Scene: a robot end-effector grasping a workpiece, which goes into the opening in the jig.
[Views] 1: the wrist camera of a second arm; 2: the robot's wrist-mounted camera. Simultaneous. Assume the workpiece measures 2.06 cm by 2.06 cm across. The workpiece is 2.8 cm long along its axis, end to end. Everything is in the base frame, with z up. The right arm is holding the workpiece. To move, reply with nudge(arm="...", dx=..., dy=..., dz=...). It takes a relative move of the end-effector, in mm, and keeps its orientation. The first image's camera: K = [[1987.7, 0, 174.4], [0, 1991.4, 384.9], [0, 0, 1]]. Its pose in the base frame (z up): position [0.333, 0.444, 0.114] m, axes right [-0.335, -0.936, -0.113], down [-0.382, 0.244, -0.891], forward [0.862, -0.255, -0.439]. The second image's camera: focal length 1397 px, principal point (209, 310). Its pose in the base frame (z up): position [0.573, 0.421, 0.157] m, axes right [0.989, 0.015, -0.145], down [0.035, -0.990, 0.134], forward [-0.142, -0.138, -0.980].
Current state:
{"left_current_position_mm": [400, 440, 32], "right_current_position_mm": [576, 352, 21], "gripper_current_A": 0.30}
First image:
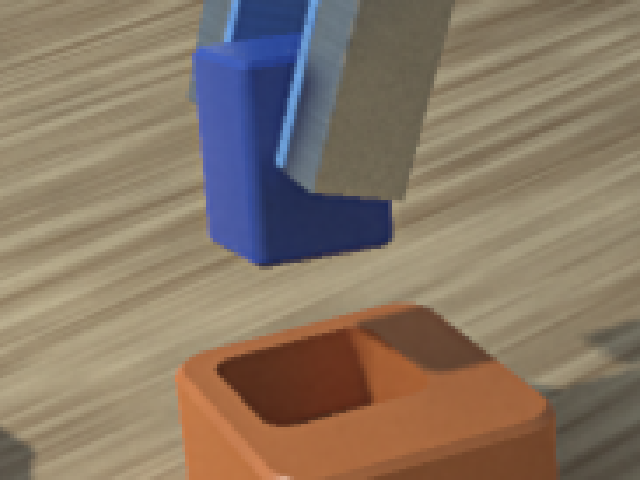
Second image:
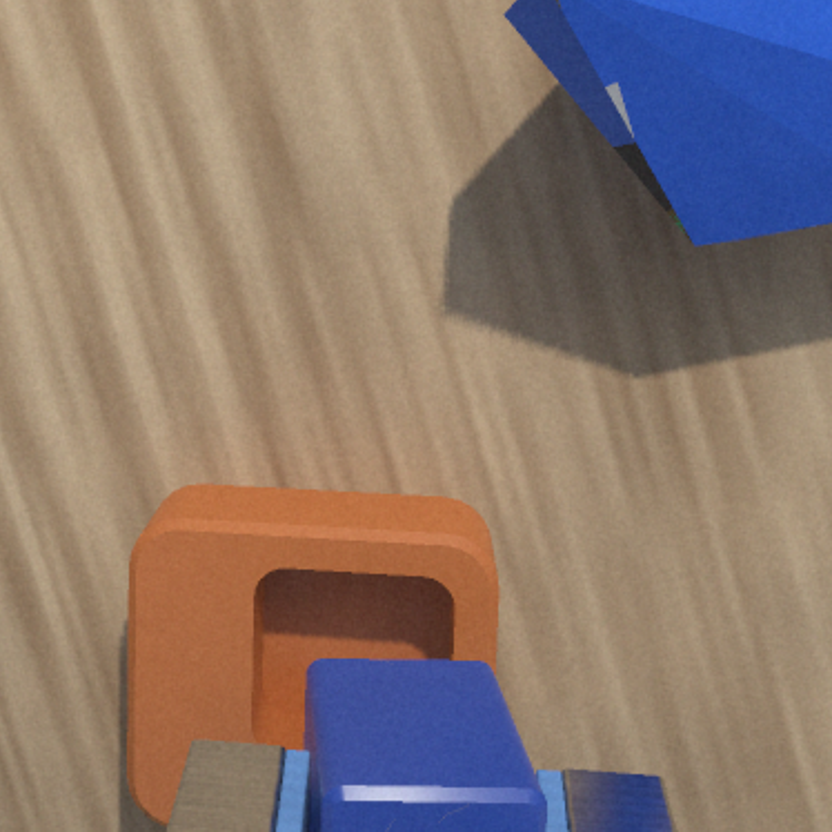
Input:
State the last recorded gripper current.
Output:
0.30 A

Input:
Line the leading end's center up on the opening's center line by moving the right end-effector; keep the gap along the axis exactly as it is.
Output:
nudge(arm="right", dx=-6, dy=1, dz=0)

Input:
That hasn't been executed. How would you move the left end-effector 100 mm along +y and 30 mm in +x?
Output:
nudge(arm="left", dx=30, dy=100, dz=0)
